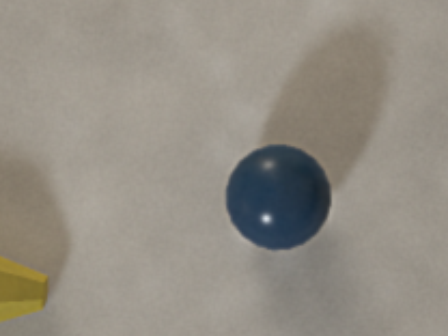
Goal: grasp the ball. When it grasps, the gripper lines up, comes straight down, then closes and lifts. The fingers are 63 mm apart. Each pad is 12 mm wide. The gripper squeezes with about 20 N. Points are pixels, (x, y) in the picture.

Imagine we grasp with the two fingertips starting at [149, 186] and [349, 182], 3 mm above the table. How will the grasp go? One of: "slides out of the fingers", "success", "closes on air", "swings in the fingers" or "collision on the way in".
success
